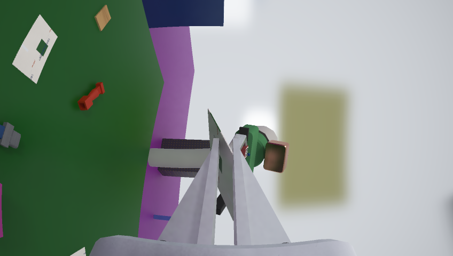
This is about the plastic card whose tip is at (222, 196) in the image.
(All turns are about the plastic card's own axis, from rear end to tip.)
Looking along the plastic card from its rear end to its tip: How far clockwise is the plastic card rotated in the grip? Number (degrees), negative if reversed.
-23.1
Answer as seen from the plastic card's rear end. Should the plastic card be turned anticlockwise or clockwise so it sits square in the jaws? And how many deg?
Clockwise, 23.1 degrees
